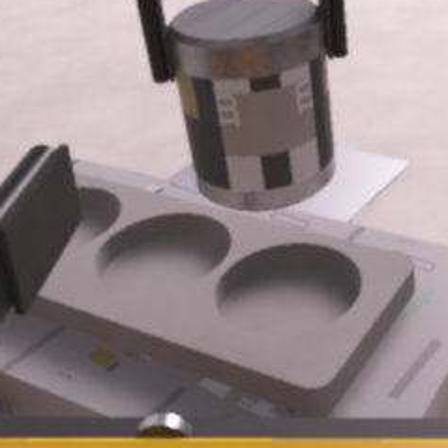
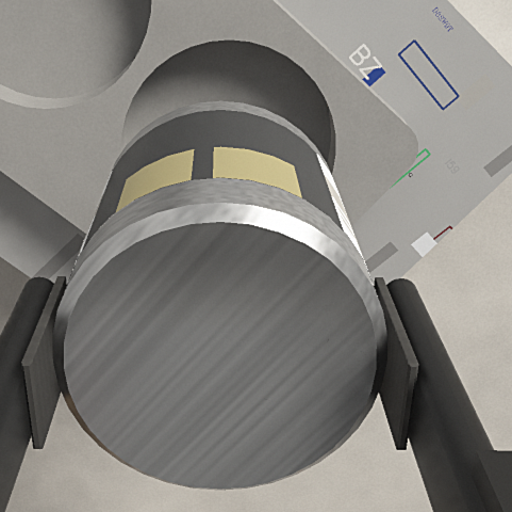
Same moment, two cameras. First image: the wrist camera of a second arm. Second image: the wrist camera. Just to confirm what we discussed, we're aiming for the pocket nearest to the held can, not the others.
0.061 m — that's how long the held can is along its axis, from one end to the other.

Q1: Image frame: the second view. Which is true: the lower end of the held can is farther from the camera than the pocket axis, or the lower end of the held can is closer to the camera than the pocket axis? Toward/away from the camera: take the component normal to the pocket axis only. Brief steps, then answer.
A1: The second view: leading end at [220, 216], pocket at [228, 152]
The first view: leading end at [267, 176], pocket at [288, 285]
Let g be the gap along the axis, d the offset away from the second view's camera, and s the offset to the right in the second view
s ≈ -2.1 mm
In the second view it looks 13.6 mm out along the axis: 0.29 g + 0.96 d + 0.02 s = 13.6
In the first view it looks 40.0 mm out along the axis: 0.79 g - 0.61 d + 0.04 s = 40.0
Solving: g = 50.0 mm, d = -0.9 mm
Answer: Closer
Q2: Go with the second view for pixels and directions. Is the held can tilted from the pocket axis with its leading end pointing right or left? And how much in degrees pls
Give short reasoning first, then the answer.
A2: Leading end at [220, 216]
50 mm back along its center line: [220, 331]
If it were straight, that would be at [220, 331]
The difference has a component of 0.1 px right
At about 6.2 px/mm, that's 0.1 / 6.2 = 0.0 mm
Its rear end leans asin(0.0 / 50) = 0° that way
Answer: 0°
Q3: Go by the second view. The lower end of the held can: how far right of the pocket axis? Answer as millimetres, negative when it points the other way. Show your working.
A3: Leading end at [220, 216], pocket at [228, 152]
Gap along the axis ≈ 49.7 mm
Pushed straight in, it lands at [220, 148]
Its miss has a component of 7.8 px left
Scale that way ≈ 3.67 px/mm
Offset = 7.8 / 3.67 = 2.1 mm
Answer: -2.1
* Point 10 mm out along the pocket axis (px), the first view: [285, 265]
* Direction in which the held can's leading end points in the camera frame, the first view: [0.06, 0.86, 0.51]
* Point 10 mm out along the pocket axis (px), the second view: [229, 163]
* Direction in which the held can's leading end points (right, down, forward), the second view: [0.00, -0.48, 0.88]
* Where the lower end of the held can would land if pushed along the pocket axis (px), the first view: [282, 285]
